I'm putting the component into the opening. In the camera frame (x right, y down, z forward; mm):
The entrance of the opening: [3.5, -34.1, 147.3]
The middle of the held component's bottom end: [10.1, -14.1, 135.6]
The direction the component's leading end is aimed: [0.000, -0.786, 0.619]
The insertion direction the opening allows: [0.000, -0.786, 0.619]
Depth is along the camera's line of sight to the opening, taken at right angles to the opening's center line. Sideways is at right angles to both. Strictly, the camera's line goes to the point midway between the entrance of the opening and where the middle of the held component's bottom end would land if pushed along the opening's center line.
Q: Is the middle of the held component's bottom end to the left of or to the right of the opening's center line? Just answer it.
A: Right

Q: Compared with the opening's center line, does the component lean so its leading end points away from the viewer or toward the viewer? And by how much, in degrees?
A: 0°

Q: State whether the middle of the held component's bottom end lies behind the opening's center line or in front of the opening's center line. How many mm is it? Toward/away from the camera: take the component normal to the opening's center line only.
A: Behind, 3.7 mm
